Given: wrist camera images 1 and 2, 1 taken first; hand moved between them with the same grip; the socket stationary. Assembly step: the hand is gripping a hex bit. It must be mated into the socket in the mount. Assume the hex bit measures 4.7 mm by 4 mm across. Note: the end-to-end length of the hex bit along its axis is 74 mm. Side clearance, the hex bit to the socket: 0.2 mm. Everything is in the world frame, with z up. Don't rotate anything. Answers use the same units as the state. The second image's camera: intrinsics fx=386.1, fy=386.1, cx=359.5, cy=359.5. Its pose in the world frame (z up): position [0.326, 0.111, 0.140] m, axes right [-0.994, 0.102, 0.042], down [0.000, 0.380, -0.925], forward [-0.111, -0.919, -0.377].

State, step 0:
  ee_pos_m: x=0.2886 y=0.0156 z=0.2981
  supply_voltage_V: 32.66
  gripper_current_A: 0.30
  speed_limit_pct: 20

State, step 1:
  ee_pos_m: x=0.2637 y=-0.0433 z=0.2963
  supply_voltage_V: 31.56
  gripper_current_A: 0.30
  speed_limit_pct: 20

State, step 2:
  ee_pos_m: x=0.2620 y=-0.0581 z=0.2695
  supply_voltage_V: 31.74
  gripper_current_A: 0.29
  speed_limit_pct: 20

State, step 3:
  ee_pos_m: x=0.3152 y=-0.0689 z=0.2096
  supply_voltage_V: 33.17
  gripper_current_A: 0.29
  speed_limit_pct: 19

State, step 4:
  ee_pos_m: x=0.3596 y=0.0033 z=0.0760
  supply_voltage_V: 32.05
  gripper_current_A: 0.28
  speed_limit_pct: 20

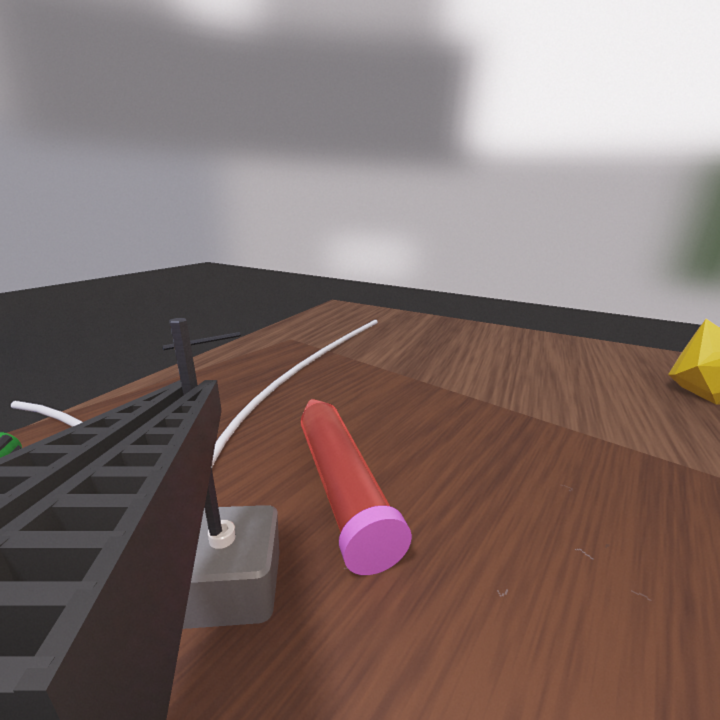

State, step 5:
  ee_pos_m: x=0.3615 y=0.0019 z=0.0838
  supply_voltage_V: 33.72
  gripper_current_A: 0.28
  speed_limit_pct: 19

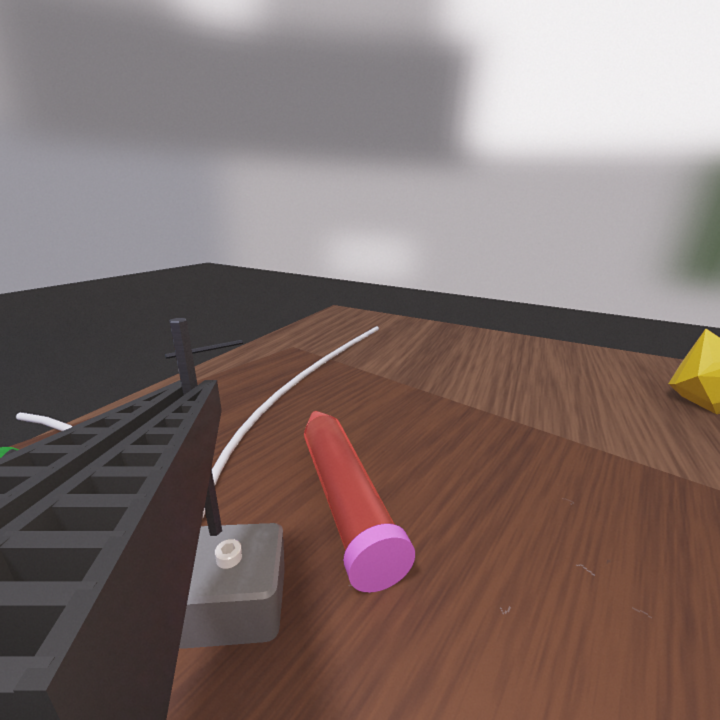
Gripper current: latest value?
0.28 A

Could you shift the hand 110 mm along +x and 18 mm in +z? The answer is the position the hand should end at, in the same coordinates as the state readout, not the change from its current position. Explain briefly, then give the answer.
Now at x=0.3615 y=0.0019 z=0.0838
Move by x=0.1100 y=0.0000 z=0.0180
x: 0.3615 + 0.1100 = 0.4715
y: 0.0019 + 0.0000 = 0.0019
z: 0.0838 + 0.0180 = 0.1018
Answer: x=0.4715 y=0.0019 z=0.1018

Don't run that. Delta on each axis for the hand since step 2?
x=0.0995 y=0.0600 z=-0.1857
